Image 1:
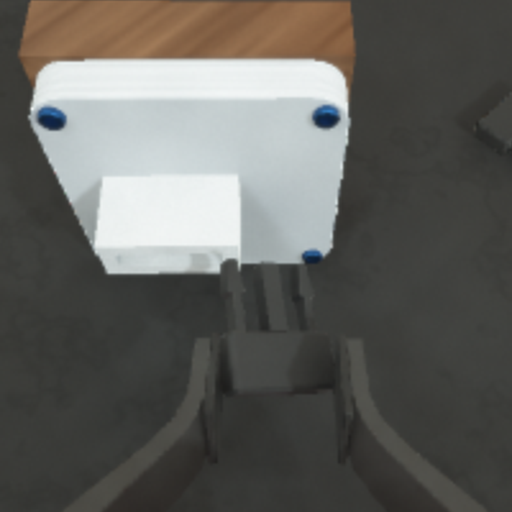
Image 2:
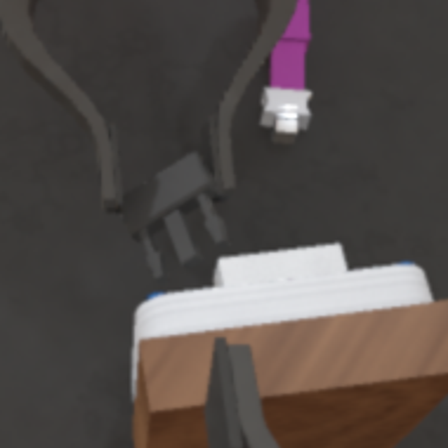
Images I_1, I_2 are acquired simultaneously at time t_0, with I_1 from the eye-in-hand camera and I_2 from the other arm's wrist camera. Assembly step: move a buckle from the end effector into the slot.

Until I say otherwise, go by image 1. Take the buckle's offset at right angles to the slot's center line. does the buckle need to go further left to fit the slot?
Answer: yes
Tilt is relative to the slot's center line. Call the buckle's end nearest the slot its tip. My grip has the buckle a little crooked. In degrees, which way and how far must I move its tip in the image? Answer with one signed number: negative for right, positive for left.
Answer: -8°
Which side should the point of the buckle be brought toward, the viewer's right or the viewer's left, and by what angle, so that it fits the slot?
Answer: The viewer's right, 8°
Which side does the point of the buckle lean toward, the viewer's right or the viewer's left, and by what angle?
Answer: The viewer's left, 8°
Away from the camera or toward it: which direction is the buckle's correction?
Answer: Away from the camera.
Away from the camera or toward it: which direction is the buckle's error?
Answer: Toward the camera.
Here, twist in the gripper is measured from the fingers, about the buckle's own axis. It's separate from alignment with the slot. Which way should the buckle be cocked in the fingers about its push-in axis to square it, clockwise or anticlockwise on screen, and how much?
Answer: anticlockwise, 32°
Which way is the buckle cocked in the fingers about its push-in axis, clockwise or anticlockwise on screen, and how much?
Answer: clockwise, 32°
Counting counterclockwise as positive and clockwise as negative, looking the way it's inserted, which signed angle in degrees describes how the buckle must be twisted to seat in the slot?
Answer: 31°
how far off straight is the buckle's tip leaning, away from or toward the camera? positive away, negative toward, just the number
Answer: -9°
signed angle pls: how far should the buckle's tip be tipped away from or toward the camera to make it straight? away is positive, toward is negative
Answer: +9°
